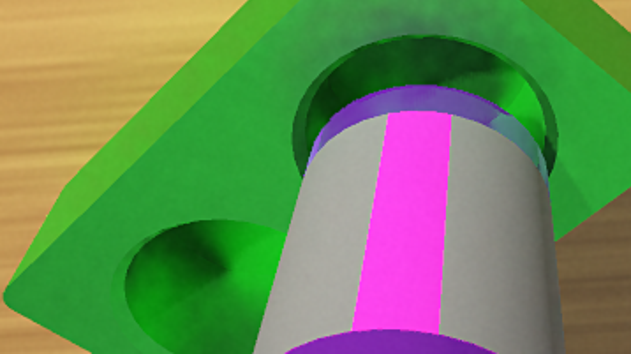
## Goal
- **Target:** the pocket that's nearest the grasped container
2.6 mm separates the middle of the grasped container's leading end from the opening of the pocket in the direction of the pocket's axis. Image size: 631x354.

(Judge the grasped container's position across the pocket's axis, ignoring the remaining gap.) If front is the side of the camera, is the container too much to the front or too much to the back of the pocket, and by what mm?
Too much to the back, 4 mm.
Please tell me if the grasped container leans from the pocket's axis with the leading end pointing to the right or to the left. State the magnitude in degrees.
3 deg right
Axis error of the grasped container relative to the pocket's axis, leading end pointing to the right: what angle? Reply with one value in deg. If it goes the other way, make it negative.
+3
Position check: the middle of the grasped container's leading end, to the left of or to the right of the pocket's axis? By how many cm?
0.1 cm right
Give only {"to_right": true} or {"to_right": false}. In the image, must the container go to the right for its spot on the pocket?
{"to_right": false}
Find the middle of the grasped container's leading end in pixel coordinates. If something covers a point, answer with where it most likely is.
(428, 173)
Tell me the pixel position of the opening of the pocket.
(425, 145)
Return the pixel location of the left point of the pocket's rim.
(303, 143)
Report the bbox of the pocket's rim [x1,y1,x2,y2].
[303, 45, 546, 234]
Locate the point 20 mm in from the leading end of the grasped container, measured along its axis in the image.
(419, 273)
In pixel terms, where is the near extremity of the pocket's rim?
(426, 44)
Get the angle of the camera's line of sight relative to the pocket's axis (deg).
42
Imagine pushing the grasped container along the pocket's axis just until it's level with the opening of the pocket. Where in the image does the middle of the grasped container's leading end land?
(428, 162)
